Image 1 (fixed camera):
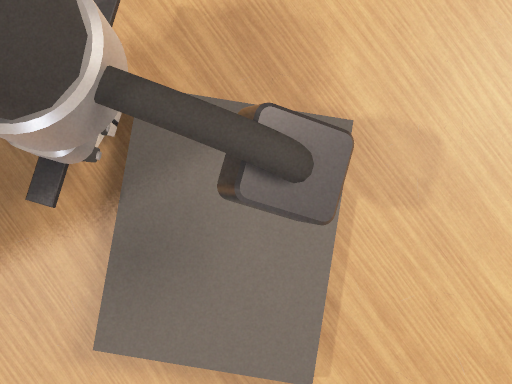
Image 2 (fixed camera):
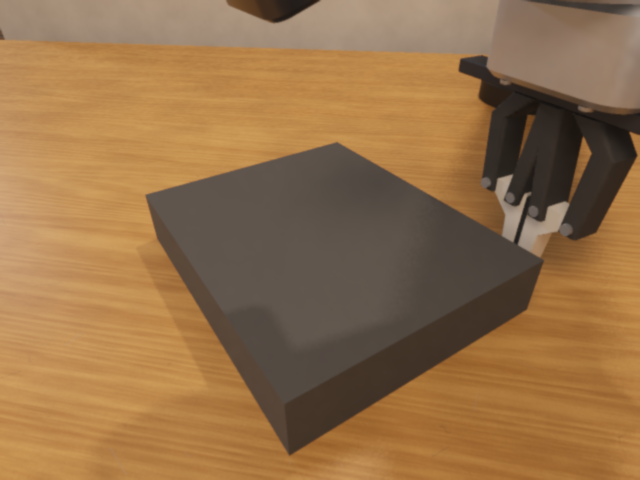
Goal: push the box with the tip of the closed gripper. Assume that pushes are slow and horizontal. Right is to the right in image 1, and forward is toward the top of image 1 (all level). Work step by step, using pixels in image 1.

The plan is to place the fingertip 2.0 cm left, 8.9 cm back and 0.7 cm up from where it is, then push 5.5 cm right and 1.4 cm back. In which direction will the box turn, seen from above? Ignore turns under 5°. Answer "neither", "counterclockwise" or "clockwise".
Center of mass: (225, 234)
Path: (66, 283) to (168, 309)
Looking along the push, its line passes 4.7 cm right of the center of mass.
Pushing on the right turns it counterclockwise.
Answer: counterclockwise
